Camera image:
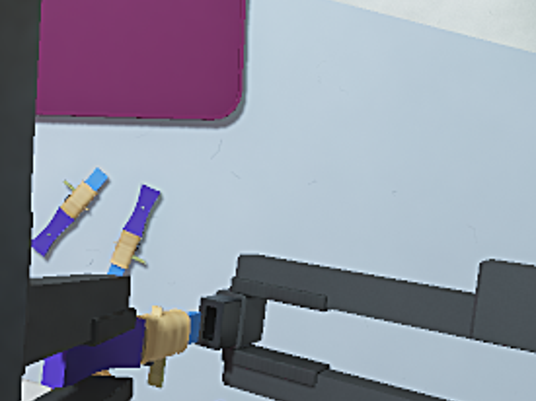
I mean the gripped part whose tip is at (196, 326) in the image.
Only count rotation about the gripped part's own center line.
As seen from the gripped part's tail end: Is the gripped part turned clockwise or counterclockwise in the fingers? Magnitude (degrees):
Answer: 8 deg clockwise

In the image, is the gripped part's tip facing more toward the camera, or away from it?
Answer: away

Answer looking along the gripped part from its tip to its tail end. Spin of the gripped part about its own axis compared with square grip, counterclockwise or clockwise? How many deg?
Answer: 8 deg counterclockwise

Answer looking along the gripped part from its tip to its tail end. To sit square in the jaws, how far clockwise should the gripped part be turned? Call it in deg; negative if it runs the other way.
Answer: 8
